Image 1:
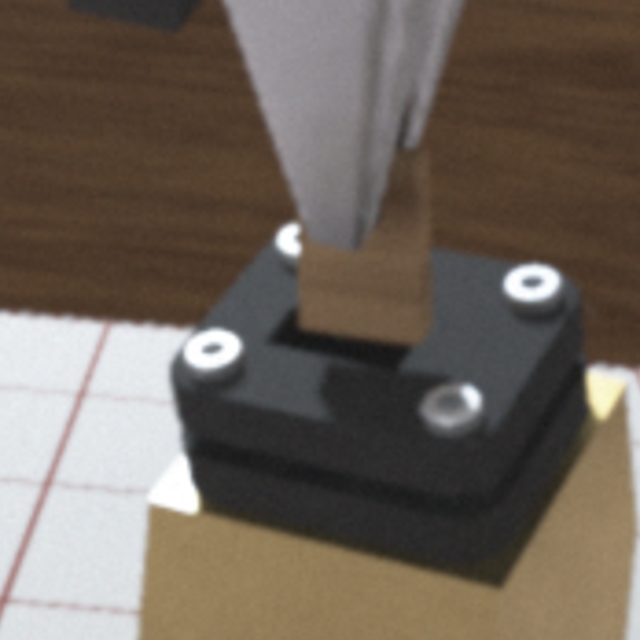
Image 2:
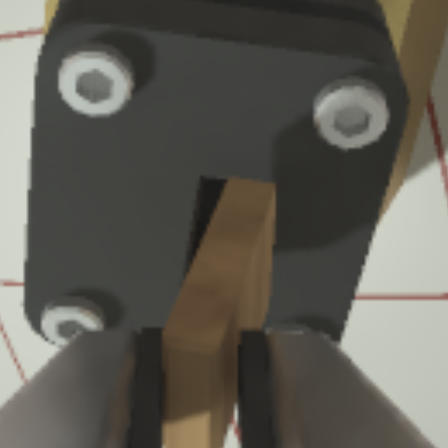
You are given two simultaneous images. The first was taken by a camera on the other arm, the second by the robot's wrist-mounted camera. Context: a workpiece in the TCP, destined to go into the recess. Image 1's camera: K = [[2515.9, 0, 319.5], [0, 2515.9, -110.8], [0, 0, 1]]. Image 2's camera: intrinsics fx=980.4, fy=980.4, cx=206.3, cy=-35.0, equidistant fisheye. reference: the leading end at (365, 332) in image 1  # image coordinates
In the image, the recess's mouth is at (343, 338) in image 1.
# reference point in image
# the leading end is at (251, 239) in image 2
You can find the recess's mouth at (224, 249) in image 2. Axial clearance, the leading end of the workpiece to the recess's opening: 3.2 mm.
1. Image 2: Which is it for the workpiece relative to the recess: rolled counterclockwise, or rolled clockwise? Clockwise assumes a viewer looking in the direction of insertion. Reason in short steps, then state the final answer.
Across its leading end, its midline runs from (234, 237) to (268, 242)
Matched to the recess, that would run from (234, 235) to (268, 244)
So it's rolled about 7° counterclockwise
So: Counterclockwise

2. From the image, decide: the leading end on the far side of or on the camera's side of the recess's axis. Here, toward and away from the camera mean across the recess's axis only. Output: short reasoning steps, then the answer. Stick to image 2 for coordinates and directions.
Image 2: leading end at (251, 239), recess at (224, 249)
Image 1: leading end at (365, 332), recess at (343, 338)
Let g be the gap along the axis, d the offset away from image 2's camera, and s the offset to the right in image 2
s ≈ 2.5 mm
In image 2 it looks -0.9 mm out along the axis: 0.64 g + 0.77 d - 0.02 s = -0.9
In image 1 it looks 2.6 mm across the axis (right is positive): -0.92 d - 0.39 s = 2.6
Solving: g = 3.3 mm, d = -3.9 mm
So: Camera's side

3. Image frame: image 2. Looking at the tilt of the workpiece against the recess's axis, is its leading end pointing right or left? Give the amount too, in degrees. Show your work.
Leading end at (251, 239)
20 mm back along its center line: (194, 393)
If it were straight, that would be at (253, 403)
The difference has a component of 58.5 px left
At about 13.24 px/mm, that's 58.5 / 13.24 = 4.4 mm
Its back end leans asin(4.4 / 20) = 13° that way, so its leading end points right
So: Right, 13 degrees
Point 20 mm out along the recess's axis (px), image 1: (321, 191)
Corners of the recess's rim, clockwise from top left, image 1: (294, 309), (418, 335), (395, 368), (269, 340)
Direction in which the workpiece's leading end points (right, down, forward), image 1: [0.02, 0.96, 0.26]
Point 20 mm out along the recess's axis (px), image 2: (221, 404)
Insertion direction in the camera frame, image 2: [0.03, -0.40, 0.92]
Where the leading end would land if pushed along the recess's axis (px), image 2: (250, 218)
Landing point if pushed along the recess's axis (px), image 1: (369, 355)

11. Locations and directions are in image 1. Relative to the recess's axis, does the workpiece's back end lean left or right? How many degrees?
Right, 6 degrees

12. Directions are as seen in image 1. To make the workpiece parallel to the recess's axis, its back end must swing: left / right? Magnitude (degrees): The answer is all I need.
Left, 6 degrees
